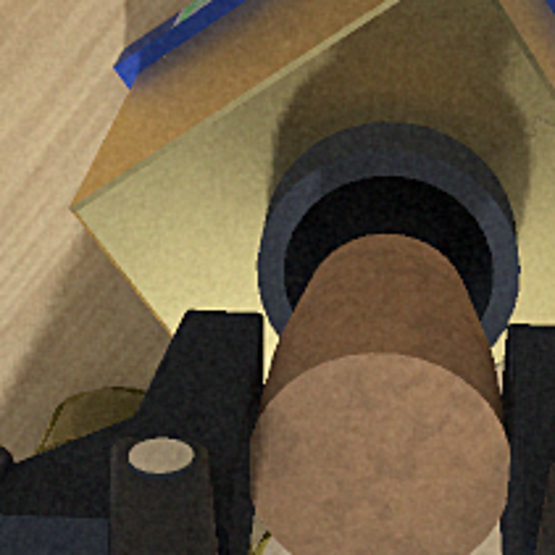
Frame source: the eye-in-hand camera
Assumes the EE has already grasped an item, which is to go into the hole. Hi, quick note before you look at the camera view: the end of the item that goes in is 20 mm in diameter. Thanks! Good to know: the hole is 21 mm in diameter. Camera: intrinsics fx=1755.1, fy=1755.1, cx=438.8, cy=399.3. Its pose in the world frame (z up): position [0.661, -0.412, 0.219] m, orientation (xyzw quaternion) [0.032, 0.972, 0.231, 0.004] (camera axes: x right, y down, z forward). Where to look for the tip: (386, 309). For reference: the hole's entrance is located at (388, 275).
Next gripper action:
It's lined up and straight, so push it straight in.
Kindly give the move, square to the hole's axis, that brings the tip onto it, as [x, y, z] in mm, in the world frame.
[-0.1, -0.5, 0.0]
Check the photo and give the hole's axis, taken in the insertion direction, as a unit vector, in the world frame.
[0.00, 0.00, -1.00]
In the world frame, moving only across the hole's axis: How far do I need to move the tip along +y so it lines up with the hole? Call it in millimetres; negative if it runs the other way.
-0.5
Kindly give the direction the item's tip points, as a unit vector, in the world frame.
[0.00, -0.01, -1.00]
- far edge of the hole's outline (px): (384, 370)
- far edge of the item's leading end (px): (383, 382)
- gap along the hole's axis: 7.4 mm
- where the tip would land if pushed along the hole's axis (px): (388, 279)
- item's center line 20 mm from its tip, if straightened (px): (382, 404)
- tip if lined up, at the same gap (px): (387, 305)
